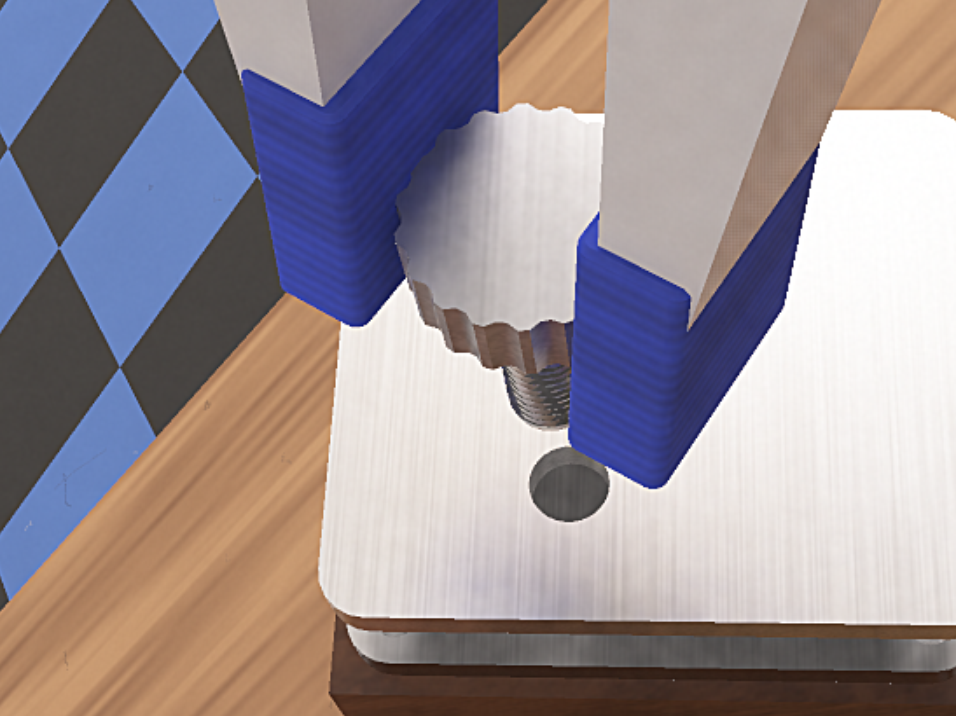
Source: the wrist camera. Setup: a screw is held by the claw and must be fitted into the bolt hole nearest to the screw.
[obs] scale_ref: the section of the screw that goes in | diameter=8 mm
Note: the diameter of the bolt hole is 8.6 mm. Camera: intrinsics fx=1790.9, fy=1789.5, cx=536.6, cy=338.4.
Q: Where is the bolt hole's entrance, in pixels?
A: (569, 483)
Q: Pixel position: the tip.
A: (552, 392)
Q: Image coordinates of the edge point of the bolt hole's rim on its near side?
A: (575, 521)
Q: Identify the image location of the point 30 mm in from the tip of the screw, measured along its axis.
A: (525, 229)
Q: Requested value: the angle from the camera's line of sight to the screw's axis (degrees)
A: 24 degrees
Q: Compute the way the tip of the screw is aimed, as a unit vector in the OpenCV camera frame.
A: [0.07, 0.43, 0.90]
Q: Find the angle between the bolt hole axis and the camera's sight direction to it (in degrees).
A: 21 degrees
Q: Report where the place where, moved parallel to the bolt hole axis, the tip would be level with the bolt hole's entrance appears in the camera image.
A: (571, 510)
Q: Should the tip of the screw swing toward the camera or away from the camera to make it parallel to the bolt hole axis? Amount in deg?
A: 0 degrees
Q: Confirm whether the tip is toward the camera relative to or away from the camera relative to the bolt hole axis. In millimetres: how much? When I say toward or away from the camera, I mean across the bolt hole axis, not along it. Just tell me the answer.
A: toward, 3.0 mm
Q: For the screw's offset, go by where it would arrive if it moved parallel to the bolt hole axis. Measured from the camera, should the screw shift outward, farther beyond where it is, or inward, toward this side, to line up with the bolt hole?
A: Outward
